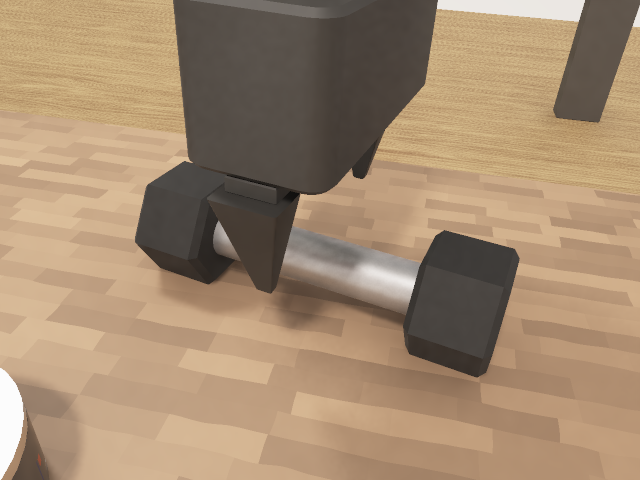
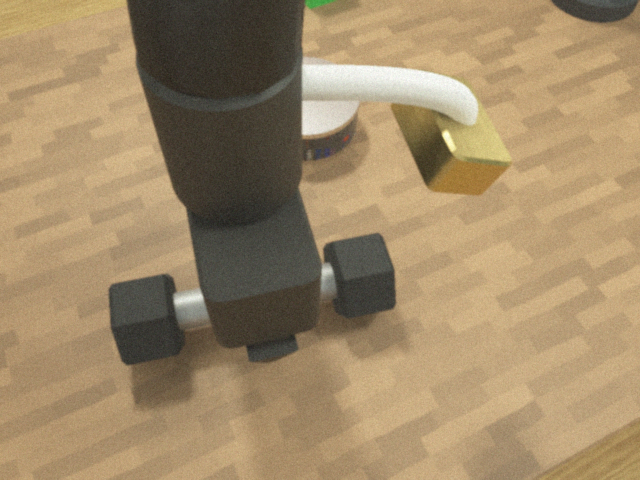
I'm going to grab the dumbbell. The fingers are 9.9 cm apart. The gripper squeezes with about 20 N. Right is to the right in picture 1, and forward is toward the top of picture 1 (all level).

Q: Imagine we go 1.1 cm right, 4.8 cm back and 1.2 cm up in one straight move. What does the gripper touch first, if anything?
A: Nothing
